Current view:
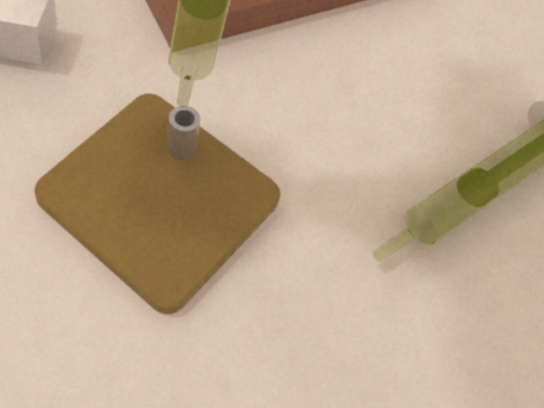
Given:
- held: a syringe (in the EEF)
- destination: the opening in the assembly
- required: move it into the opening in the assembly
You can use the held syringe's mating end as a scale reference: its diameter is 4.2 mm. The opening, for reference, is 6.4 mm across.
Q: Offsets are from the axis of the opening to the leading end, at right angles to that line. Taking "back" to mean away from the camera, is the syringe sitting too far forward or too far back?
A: too far forward
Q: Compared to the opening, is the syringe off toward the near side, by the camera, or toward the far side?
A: Toward the near side, 6 mm.
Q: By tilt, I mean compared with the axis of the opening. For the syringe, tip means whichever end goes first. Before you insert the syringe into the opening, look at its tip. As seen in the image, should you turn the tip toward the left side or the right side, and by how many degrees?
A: The right side, 3.3 degrees
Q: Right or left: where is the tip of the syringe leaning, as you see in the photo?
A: left
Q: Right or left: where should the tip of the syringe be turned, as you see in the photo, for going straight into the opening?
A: right
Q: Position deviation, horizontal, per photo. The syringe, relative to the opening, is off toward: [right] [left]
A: Left
